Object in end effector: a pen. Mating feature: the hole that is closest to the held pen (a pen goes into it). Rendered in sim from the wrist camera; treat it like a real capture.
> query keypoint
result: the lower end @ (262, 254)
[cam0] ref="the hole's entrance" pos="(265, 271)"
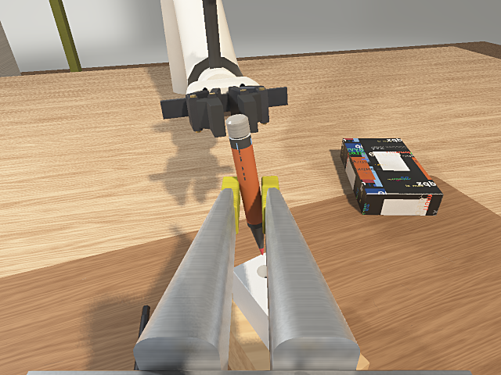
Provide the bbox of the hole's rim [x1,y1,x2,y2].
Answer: [256, 264, 274, 278]
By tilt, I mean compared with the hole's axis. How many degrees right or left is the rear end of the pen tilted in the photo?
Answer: 8° left.
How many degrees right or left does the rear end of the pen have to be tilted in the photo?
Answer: 8° right.
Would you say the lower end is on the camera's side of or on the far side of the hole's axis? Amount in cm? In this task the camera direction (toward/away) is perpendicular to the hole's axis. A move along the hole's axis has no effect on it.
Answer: 0.40 cm to the camera's side
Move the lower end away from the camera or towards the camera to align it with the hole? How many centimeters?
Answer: 0.40 cm away
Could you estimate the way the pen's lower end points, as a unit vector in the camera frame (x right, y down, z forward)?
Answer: [0.16, 0.83, 0.54]
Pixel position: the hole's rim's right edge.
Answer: (274, 271)
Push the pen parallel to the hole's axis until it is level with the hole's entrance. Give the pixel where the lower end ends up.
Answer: (262, 275)
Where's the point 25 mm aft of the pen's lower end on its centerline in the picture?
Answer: (256, 222)
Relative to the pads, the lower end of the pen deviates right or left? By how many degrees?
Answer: 8° right
